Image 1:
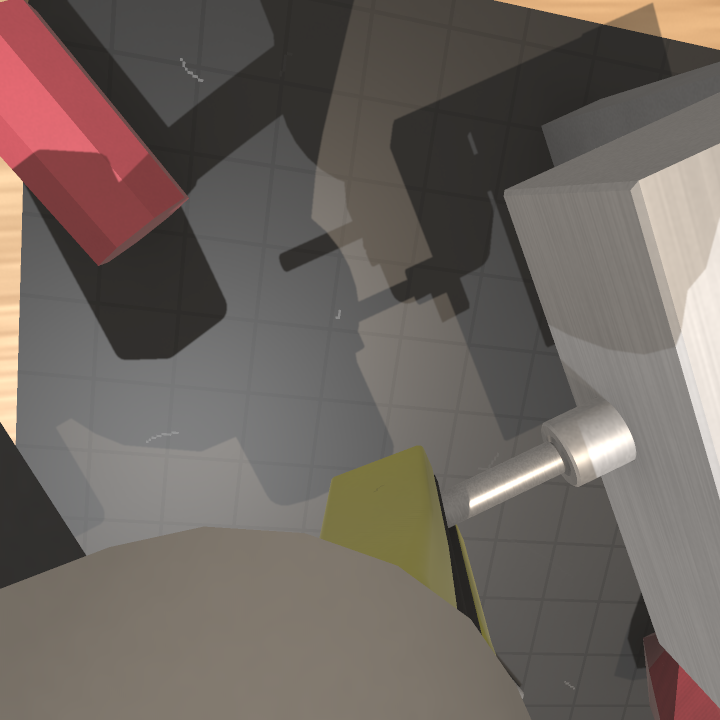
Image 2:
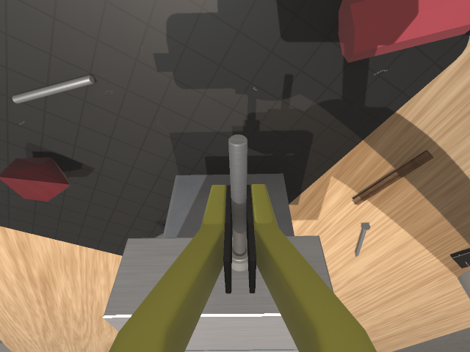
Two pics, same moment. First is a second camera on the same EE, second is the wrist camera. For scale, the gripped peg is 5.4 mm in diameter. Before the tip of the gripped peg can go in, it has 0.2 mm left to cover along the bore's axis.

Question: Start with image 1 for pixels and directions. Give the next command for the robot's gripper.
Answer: It's lined up and straight, so push it straight in.
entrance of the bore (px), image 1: (558, 455)
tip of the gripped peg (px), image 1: (557, 455)
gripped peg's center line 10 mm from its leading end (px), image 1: (500, 483)
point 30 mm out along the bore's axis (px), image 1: (386, 537)
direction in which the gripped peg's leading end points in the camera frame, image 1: [0.91, -0.42, 0.05]
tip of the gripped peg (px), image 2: (239, 248)
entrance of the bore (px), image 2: (239, 249)
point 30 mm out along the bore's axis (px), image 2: (239, 206)
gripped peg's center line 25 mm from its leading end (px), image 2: (239, 214)
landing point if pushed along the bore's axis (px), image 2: (239, 249)
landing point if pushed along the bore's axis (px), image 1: (558, 455)
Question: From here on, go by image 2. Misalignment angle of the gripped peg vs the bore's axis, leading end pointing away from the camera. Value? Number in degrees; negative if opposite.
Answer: 0
